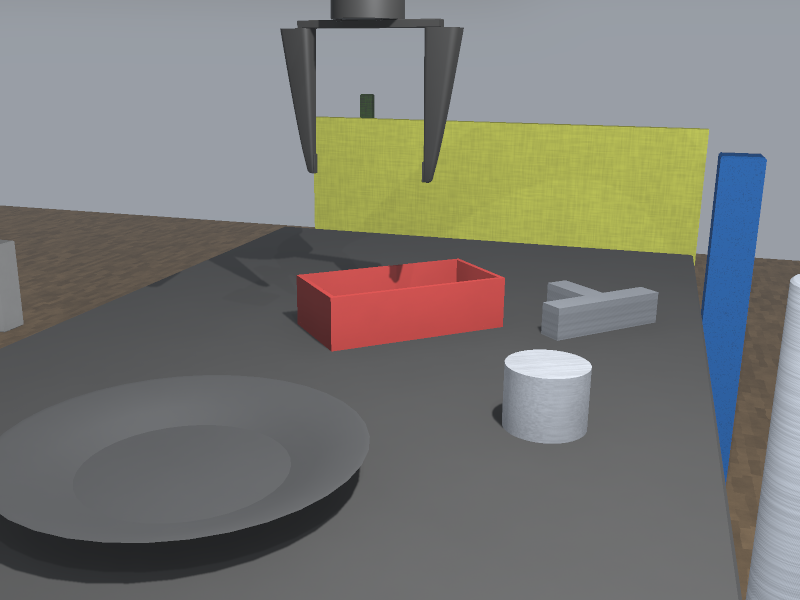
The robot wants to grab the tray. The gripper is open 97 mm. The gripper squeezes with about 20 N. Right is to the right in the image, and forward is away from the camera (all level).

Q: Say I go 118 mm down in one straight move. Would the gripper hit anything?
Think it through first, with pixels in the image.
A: Path of the gripper's tip: (367, 177) to (367, 321)
Height above the table: 128 mm to 10 mm
After 85 mm, a finger hits the tray at (316, 274).
Answer: Yes.
